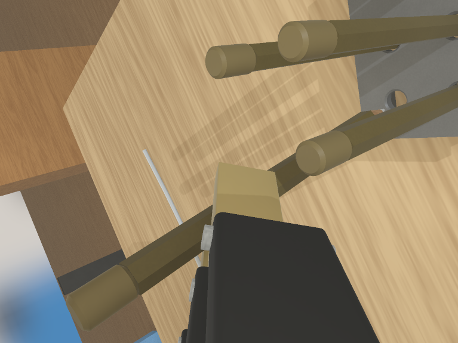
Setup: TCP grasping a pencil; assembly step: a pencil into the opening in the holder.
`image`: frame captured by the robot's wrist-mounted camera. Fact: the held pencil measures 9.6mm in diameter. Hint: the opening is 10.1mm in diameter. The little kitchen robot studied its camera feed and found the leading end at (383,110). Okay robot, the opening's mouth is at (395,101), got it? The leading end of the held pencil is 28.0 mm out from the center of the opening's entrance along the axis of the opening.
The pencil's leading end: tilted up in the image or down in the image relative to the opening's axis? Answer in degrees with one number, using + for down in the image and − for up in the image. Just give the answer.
-8
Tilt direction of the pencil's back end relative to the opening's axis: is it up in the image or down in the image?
down
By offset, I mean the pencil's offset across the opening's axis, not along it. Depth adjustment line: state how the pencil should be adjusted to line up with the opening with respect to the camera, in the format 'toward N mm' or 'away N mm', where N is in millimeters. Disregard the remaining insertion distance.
away 7 mm
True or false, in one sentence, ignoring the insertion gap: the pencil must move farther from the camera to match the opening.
True, it must move farther from the camera.
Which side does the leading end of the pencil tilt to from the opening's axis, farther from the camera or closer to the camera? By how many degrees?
closer, 4 degrees
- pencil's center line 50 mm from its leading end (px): (317,153)
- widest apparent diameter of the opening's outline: 20 px
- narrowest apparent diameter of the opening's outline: 20 px
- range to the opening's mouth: 21.5 cm
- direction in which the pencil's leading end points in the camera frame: [0.70, -0.41, 0.59]
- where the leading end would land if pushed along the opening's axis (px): (410,100)
